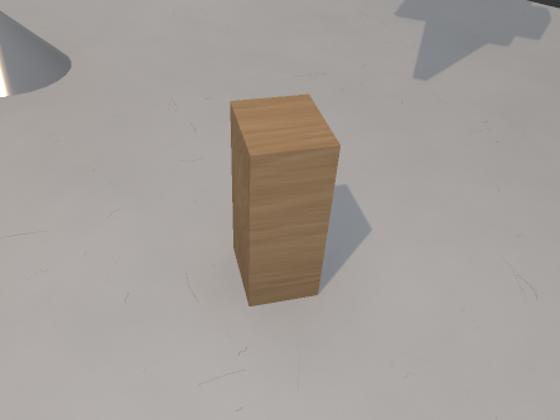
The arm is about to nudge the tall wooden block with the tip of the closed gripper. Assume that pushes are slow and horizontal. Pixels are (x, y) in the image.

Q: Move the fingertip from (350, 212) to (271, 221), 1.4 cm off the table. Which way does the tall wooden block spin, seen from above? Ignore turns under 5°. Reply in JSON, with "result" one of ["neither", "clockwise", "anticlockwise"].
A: {"result": "anticlockwise"}
